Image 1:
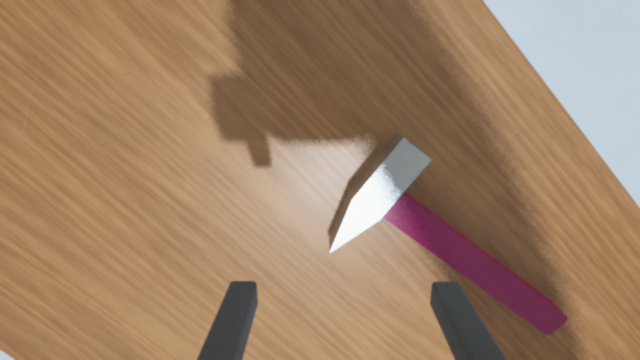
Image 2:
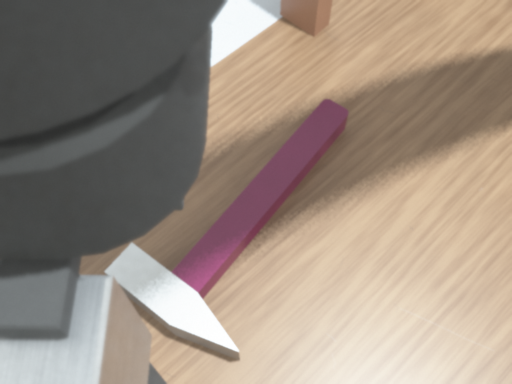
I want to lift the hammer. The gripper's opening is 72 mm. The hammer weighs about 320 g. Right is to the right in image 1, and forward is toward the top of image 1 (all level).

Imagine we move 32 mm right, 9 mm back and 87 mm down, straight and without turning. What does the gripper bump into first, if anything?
Nothing
